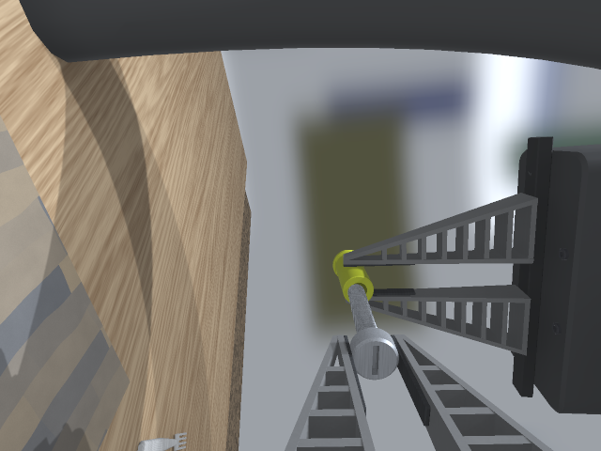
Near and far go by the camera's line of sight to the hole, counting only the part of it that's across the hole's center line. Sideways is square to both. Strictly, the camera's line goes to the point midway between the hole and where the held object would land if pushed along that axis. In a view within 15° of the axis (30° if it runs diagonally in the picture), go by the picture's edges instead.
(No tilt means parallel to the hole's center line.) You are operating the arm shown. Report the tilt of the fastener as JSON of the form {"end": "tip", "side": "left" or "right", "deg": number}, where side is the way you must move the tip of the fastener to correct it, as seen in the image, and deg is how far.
{"end": "tip", "side": "left", "deg": 2}
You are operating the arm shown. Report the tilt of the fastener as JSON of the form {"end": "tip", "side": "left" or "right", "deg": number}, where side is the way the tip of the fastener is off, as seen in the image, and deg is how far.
{"end": "tip", "side": "right", "deg": 2}
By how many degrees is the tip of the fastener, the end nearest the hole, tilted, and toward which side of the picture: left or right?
2° to the right
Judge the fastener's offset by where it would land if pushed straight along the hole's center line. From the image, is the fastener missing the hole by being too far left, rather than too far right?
Yes
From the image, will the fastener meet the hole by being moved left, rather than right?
No
